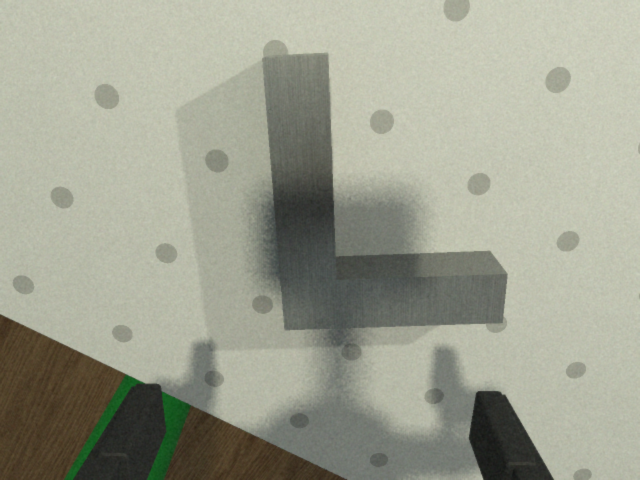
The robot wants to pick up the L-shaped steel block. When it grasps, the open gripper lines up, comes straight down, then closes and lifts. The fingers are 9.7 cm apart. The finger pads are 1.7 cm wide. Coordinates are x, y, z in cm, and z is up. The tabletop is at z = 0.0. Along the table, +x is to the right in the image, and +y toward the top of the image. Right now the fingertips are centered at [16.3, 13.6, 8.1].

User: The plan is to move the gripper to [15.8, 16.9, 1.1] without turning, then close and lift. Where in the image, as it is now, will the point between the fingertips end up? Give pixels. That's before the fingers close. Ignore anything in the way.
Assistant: [308, 235]

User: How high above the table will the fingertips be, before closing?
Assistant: 1.1 cm

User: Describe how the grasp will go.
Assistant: It's held firmly, and lifts cleanly.
